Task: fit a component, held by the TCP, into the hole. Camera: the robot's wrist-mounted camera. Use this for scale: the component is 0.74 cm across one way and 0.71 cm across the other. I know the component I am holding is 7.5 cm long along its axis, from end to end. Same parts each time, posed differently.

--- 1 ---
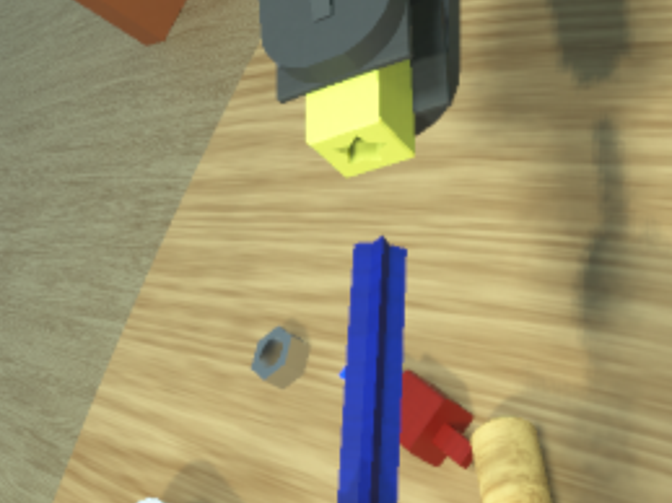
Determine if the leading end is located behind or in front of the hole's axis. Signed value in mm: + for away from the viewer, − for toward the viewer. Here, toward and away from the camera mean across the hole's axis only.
1.3
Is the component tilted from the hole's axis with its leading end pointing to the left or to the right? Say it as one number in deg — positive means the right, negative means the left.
4
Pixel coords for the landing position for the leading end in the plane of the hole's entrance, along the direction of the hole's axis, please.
(376, 155)

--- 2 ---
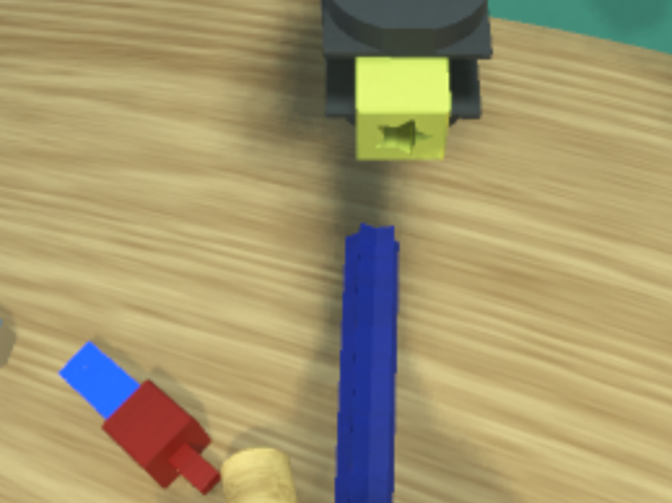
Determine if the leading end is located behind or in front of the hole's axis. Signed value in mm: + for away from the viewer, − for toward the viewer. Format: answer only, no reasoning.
10.7
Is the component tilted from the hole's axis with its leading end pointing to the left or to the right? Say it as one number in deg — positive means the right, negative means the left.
2
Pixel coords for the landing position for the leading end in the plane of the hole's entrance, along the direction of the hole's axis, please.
(373, 181)

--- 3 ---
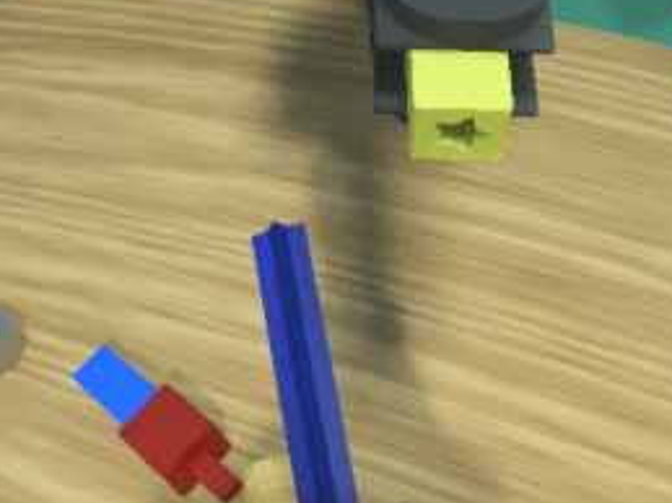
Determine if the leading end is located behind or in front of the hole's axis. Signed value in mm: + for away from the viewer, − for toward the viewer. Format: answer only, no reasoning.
15.2
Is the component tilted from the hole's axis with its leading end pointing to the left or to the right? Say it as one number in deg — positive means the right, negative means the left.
-10
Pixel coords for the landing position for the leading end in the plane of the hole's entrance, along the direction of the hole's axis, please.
(280, 201)

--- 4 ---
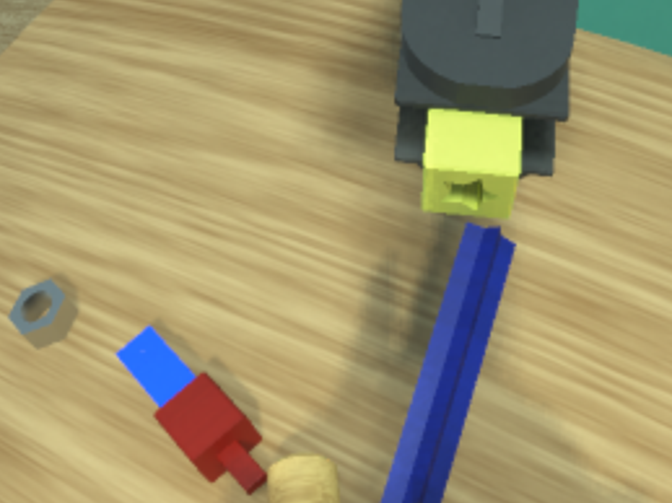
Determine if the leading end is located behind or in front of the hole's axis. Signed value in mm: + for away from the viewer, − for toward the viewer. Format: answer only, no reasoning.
7.0
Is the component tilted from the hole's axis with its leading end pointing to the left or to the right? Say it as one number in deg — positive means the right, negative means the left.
11
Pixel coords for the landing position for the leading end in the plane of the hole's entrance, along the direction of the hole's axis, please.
(488, 223)
